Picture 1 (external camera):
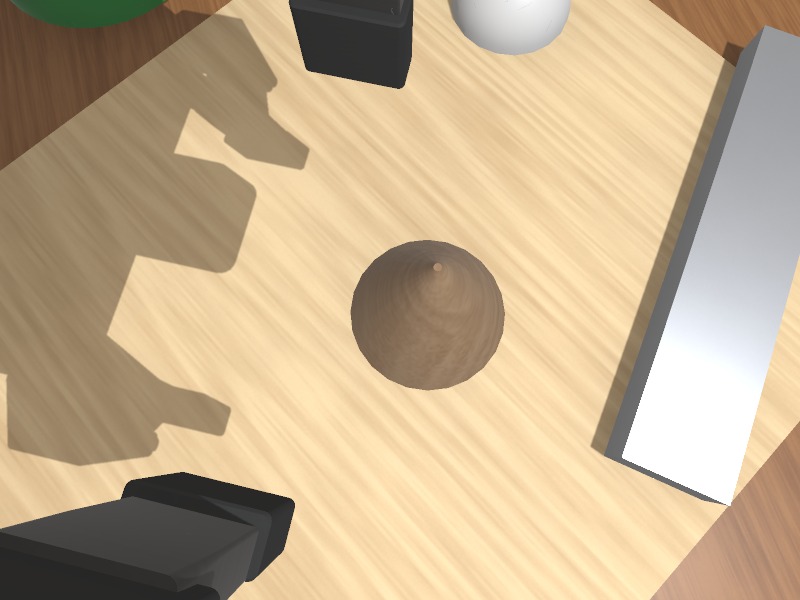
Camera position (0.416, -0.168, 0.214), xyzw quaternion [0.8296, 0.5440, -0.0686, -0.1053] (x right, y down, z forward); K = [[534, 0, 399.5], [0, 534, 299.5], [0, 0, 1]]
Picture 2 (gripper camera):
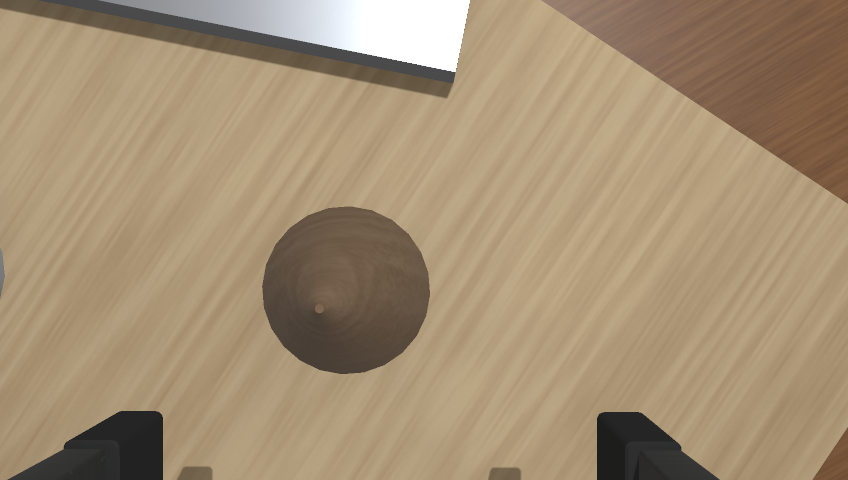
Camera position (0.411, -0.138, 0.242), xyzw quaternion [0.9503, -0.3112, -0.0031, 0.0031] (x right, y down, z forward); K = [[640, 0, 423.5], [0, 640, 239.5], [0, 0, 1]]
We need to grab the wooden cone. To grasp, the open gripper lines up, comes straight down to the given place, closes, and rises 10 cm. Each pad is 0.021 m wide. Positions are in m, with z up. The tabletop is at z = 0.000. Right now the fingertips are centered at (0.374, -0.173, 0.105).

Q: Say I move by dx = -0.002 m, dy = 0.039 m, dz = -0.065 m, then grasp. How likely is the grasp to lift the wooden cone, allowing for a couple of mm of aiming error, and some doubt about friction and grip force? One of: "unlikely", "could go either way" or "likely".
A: could go either way
